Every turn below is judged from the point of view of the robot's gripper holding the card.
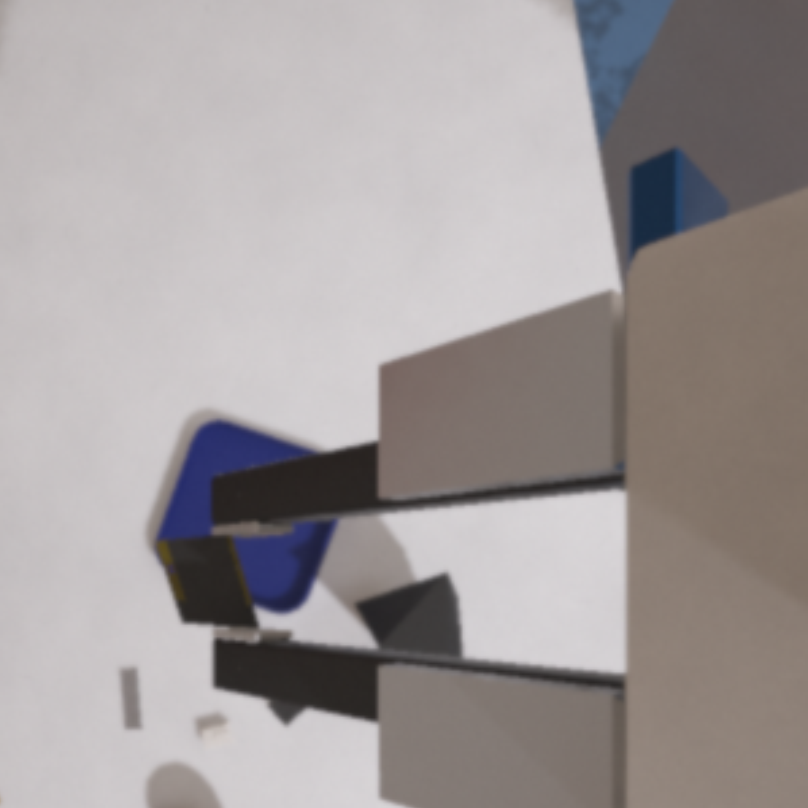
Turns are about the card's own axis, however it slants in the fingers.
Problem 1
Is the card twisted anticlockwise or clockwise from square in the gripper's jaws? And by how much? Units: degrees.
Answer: anticlockwise, 21 degrees
